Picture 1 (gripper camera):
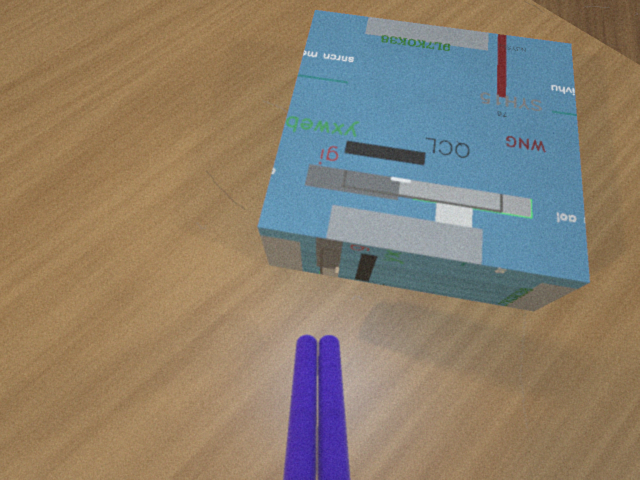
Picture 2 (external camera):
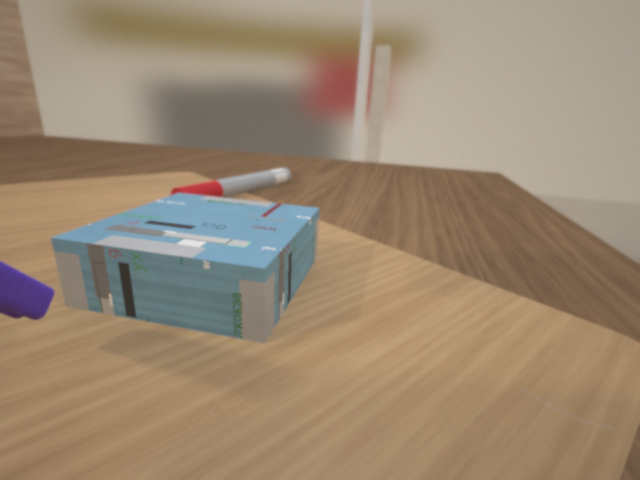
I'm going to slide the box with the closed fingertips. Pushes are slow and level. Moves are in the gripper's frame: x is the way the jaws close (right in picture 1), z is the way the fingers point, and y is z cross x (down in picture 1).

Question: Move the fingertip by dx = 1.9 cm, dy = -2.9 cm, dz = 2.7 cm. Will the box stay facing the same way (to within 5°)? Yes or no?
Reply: Yes

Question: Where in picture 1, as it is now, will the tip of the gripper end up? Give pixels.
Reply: (386, 209)

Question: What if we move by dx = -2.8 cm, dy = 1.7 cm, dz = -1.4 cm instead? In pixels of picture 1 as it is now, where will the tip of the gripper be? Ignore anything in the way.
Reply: (195, 449)

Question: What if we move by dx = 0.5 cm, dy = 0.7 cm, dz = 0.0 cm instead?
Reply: (337, 373)

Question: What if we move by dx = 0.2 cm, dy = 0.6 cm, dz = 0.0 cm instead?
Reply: (325, 370)

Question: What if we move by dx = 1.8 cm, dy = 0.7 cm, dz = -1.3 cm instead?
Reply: (398, 409)
